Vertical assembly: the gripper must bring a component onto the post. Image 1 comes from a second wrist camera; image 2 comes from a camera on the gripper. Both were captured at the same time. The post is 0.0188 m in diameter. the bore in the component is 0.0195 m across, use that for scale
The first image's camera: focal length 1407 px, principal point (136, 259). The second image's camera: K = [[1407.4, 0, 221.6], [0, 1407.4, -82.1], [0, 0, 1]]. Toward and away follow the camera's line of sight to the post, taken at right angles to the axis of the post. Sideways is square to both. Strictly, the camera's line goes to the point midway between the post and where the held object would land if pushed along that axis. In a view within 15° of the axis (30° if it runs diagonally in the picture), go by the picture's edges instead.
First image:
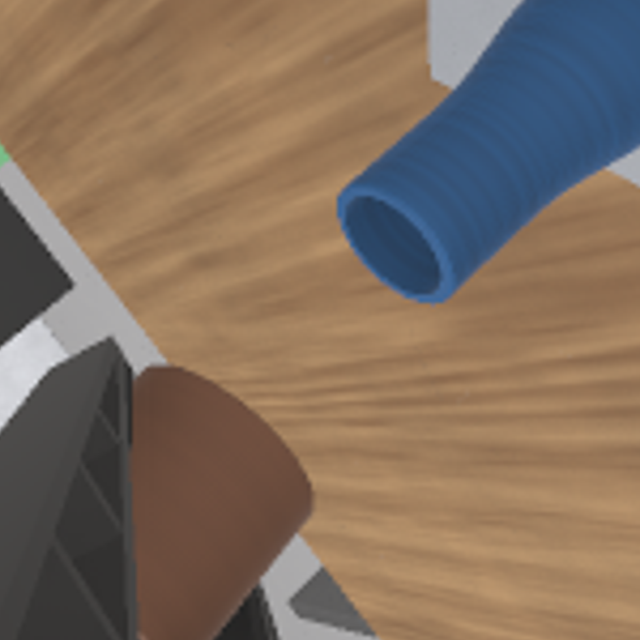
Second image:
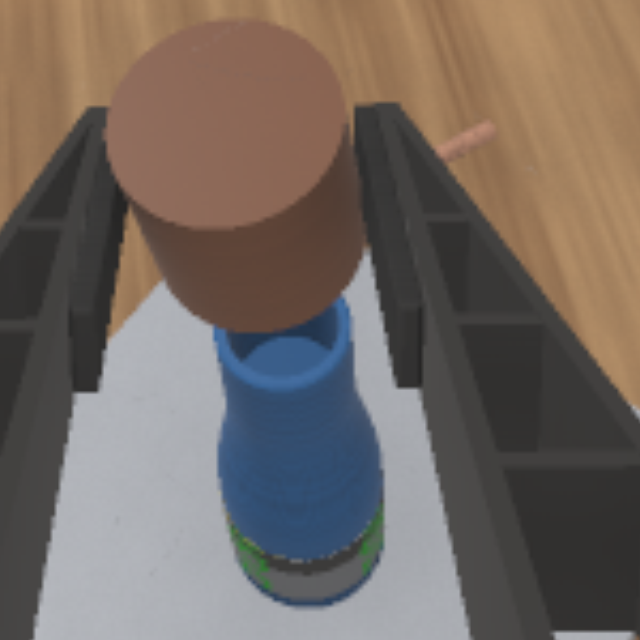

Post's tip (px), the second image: (282, 324)
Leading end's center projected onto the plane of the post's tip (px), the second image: (281, 384)
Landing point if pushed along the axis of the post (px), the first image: (436, 247)
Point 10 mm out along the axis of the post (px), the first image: (337, 295)
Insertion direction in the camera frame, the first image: [0.72, -0.60, 0.34]

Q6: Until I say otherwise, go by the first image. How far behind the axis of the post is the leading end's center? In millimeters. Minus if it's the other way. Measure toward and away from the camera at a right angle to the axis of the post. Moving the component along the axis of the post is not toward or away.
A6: -7.8

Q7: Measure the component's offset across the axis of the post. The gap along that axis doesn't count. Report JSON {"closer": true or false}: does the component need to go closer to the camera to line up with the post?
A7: {"closer": false}
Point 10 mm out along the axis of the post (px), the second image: (277, 284)
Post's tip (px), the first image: (391, 246)

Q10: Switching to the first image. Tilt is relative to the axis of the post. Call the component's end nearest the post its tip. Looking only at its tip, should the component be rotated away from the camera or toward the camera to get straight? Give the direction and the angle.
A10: Toward the camera, 4°
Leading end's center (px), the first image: (225, 442)
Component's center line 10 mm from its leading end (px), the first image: (168, 509)
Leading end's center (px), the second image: (260, 231)
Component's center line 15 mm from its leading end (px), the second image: (239, 165)

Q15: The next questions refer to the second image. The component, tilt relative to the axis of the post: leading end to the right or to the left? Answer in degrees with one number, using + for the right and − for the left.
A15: 5

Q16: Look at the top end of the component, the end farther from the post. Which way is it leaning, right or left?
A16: Left
